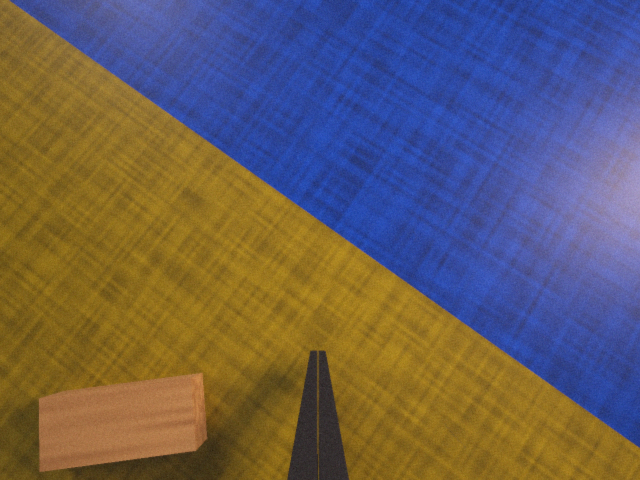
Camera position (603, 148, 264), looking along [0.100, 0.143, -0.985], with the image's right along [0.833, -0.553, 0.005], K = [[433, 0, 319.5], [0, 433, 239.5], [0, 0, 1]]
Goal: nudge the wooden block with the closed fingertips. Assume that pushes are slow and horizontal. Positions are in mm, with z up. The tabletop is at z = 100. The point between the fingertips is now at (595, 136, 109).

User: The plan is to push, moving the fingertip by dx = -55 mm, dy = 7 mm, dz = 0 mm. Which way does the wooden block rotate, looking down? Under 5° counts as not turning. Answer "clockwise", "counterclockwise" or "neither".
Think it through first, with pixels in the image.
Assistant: The push goes from (317, 358) to (169, 433).
In the image, it goes mostly left.
The center of mass is at (126, 419).
The push's line passes below the center of mass.
Pushing left, below the center of mass, turns it clockwise.
Answer: clockwise
